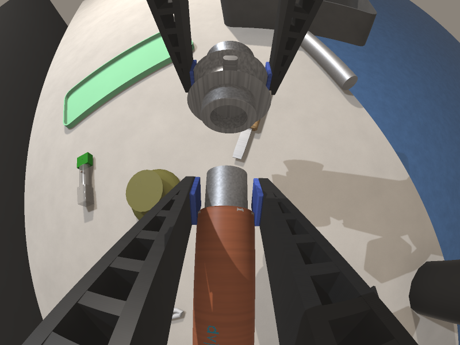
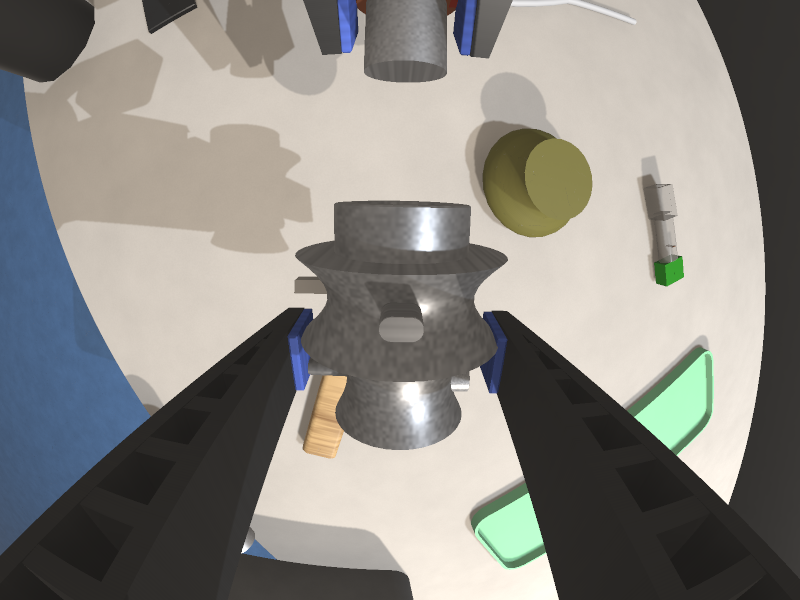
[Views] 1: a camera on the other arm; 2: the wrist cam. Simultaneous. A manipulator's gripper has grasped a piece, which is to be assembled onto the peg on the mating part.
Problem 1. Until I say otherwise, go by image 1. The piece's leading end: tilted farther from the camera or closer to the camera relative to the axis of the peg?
farther

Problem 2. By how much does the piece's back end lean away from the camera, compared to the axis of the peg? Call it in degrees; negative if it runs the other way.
-2

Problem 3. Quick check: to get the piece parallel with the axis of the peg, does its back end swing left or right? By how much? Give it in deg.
0°

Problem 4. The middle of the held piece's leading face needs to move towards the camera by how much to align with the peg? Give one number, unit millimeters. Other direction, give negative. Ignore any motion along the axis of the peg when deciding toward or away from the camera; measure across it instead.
-5

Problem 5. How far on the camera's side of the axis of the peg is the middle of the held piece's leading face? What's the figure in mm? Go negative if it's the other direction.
5

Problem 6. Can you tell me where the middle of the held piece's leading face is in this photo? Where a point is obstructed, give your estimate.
(228, 117)

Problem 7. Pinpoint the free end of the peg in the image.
(226, 175)

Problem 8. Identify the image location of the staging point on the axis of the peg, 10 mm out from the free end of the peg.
(227, 156)

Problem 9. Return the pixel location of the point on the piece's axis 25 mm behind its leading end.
(229, 85)

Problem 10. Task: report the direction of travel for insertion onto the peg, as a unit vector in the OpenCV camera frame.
[-0.02, 0.89, -0.45]

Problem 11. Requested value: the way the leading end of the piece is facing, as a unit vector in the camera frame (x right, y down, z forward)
[-0.02, 0.91, -0.41]

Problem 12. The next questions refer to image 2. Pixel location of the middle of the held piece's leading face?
(402, 202)

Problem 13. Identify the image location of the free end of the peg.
(405, 72)

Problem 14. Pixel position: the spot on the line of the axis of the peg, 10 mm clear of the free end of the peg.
(404, 114)

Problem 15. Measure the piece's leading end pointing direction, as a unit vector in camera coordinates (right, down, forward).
[0.02, -0.95, -0.30]

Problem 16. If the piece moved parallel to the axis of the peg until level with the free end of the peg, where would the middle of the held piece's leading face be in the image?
(405, 65)

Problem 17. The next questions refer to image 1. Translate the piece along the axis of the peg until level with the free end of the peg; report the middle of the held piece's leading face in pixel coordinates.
(227, 169)

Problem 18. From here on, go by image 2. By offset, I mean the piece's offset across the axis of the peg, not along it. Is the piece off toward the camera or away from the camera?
toward the camera
